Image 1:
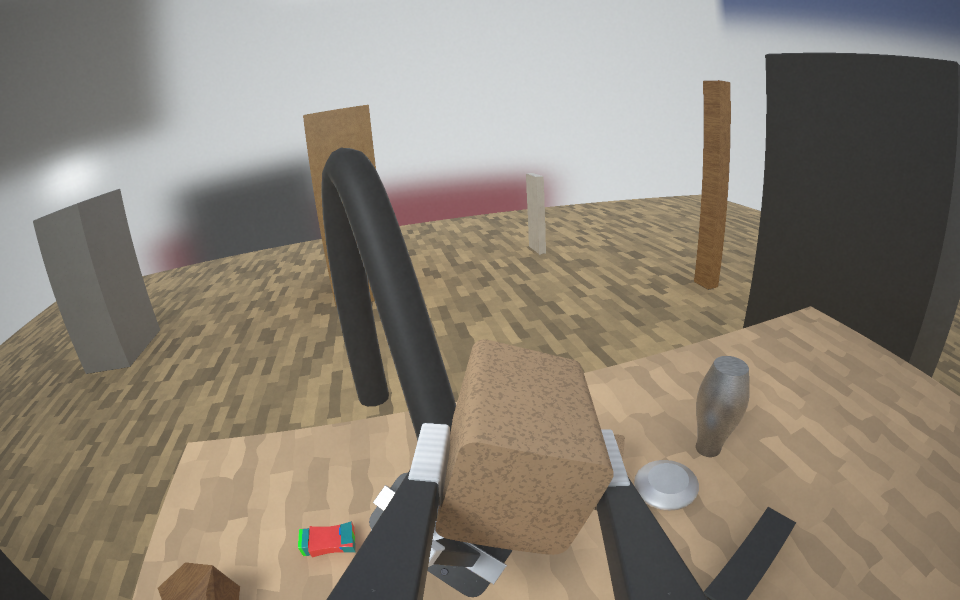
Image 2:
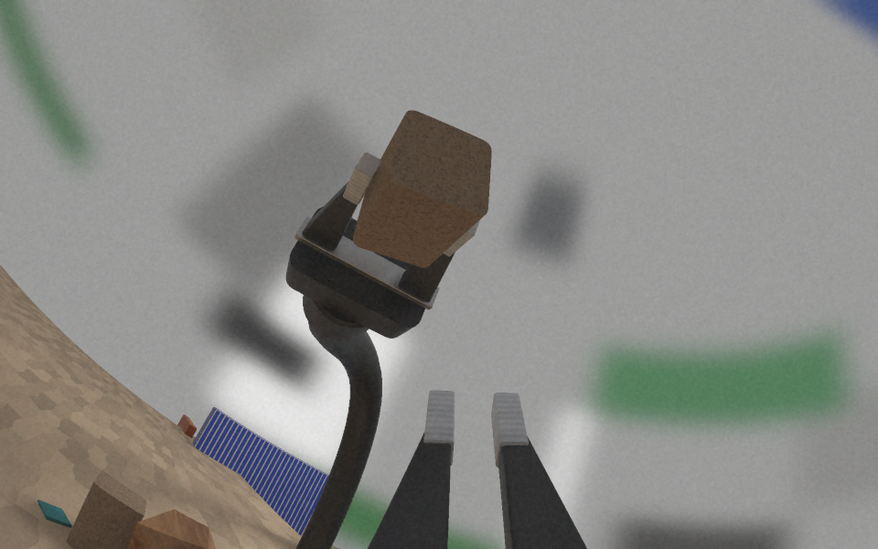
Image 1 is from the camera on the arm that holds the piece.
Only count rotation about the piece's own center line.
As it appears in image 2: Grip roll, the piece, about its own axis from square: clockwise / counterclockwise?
Counterclockwise
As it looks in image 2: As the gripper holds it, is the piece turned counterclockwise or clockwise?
Counterclockwise
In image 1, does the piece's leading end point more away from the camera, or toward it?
Away
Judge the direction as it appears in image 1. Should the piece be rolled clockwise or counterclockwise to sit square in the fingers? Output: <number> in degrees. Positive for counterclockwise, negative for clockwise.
+12
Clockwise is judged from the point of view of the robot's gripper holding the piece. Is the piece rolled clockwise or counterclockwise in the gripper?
Clockwise
